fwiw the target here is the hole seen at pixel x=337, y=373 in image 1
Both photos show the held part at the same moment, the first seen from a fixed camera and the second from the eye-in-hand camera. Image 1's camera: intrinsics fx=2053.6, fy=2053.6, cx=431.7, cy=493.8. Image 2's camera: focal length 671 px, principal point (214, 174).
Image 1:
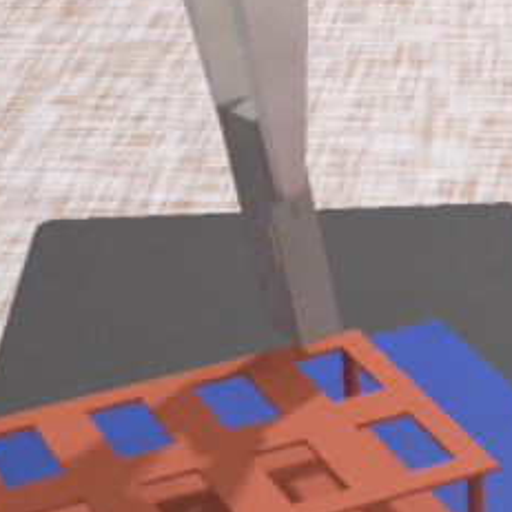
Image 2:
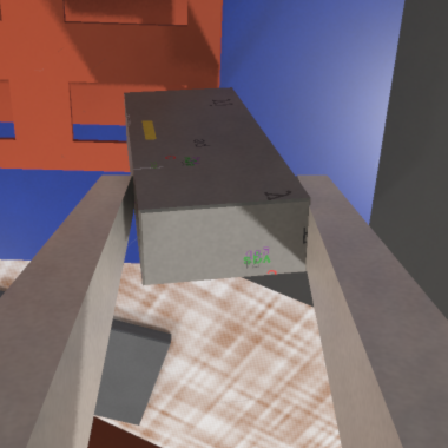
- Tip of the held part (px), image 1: (303, 328)
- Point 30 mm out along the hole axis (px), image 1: (332, 285)
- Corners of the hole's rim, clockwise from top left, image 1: (290, 358), (342, 345), (385, 388), (332, 402)
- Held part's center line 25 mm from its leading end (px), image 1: (287, 252)
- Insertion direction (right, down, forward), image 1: [0.03, 0.85, 0.53]
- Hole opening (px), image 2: (128, 114)
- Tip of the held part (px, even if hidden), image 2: (179, 115)
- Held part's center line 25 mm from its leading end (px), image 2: (191, 147)
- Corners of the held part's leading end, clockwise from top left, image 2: (125, 93), (230, 88), (230, 135), (128, 141)
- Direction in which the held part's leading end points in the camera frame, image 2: [-0.16, -0.37, 0.92]
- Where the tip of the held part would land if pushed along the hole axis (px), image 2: (181, 100)
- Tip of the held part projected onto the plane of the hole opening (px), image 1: (305, 357)
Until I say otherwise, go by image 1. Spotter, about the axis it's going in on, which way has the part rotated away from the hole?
Counterclockwise
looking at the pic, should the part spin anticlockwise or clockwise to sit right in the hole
clockwise
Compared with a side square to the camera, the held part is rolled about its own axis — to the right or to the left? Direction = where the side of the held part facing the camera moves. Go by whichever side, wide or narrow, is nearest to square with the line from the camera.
Right
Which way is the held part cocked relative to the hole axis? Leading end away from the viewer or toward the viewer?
Toward
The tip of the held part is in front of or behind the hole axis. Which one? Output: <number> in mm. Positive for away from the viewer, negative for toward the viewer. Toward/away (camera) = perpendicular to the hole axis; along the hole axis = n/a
11.7
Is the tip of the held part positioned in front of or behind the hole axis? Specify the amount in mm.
11.7 mm behind
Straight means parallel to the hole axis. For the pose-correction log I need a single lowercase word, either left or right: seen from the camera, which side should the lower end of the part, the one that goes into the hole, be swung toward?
left
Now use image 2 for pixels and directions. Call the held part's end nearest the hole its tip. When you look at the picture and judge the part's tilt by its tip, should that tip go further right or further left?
The tip should go further right.
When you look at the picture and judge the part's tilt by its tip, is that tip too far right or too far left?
The tip is too far left.
